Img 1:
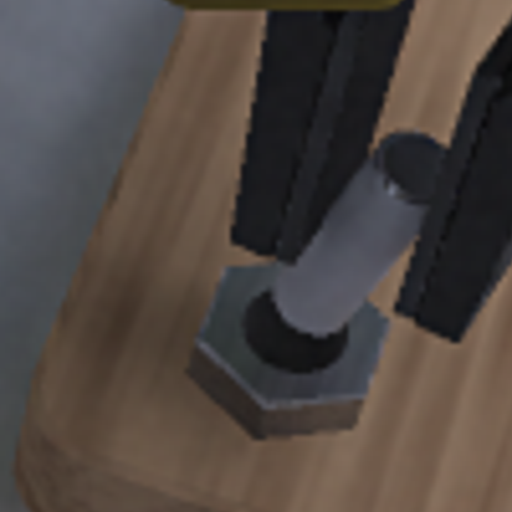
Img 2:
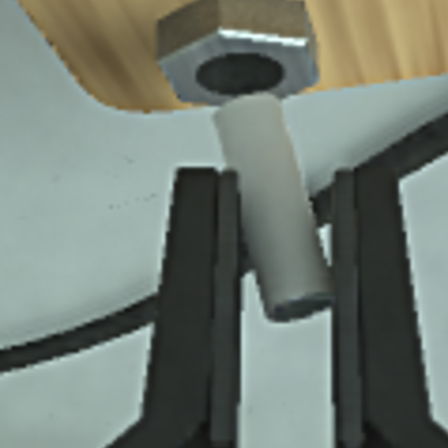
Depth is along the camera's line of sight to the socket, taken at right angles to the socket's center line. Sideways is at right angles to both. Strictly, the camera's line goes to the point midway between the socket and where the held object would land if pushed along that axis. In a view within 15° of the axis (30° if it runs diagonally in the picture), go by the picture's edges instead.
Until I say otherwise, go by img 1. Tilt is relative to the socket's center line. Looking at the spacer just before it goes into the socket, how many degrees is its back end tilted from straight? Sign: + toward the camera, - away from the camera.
+3°

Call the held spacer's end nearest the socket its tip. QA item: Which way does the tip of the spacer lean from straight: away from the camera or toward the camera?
The tip leans 3° away from the camera.

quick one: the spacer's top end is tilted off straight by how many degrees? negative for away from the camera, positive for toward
+3°

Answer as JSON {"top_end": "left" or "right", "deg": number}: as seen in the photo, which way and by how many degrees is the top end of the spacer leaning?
{"top_end": "right", "deg": 12}

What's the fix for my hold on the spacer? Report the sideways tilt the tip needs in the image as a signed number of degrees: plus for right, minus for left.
12°

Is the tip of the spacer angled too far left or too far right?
Too far left
